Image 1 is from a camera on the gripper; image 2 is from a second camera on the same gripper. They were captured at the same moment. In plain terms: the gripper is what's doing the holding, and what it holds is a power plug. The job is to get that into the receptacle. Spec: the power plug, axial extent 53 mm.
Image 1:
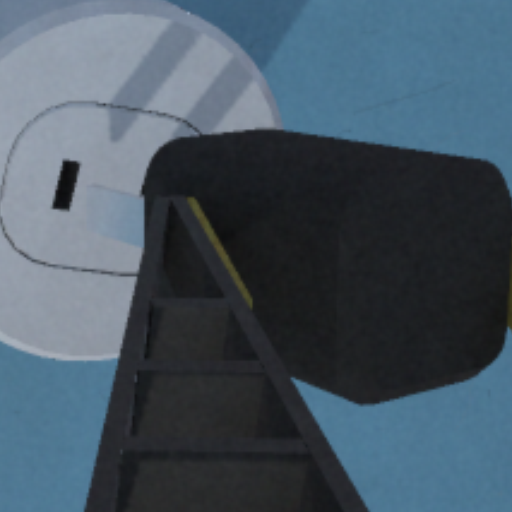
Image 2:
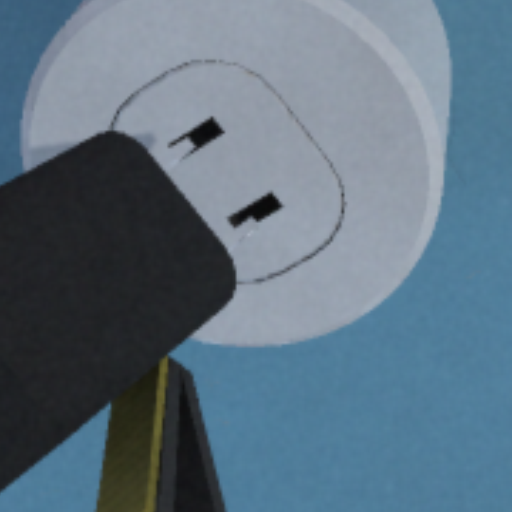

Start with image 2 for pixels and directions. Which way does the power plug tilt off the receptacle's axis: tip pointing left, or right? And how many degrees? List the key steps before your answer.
Tip at [209, 194]
30 mm back along its center line: [71, 288]
If it were straight, that would be at [156, 325]
The difference has a component of 93.4 px left
At about 9.36 px/mm, that's 93.4 / 9.36 = 10.0 mm
Its tail end leans asin(10.0 / 30) = 19° that way, so its tip points right
Answer: Right, 19 degrees

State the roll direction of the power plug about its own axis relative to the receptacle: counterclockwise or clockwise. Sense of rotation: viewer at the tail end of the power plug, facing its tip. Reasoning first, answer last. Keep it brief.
Across its tip, its midline runs from [174, 150] to [245, 238]
Matched to the receptacle, that would run from [180, 145] to [238, 242]
So it's rolled about 10° counterclockwise
Answer: Counterclockwise

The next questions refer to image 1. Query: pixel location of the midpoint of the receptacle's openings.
[107, 191]

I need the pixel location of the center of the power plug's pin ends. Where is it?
[126, 201]

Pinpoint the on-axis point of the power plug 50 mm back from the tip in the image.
[422, 280]

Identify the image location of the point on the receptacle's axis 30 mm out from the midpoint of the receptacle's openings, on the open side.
[184, 272]

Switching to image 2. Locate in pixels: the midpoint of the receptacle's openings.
[225, 176]

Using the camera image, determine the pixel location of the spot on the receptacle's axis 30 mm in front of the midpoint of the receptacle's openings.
[177, 300]

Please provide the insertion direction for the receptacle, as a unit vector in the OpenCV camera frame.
[0.16, -0.43, 0.89]

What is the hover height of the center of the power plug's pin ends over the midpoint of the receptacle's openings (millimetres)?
5.7 mm

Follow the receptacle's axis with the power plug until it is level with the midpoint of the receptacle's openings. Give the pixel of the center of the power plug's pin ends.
[218, 173]

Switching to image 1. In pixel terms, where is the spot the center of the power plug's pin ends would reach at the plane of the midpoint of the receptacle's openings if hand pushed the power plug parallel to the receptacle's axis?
[114, 188]

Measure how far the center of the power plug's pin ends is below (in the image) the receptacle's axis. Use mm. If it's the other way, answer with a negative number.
-0.4

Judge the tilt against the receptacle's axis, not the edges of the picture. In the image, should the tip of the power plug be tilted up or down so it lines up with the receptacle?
up

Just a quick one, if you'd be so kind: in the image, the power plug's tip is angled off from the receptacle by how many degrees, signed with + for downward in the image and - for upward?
+9°
